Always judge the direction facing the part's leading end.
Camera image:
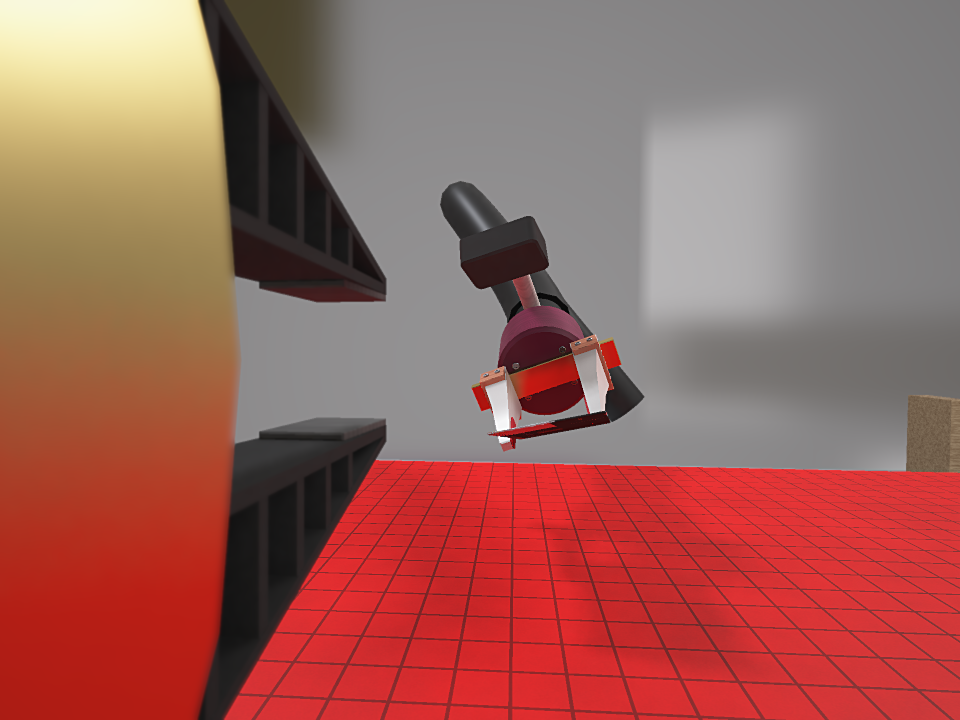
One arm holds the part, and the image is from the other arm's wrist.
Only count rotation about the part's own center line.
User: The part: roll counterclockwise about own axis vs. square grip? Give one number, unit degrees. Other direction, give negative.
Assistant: -7.1
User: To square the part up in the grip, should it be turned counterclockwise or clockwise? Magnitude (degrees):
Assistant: 7.1 degrees counterclockwise
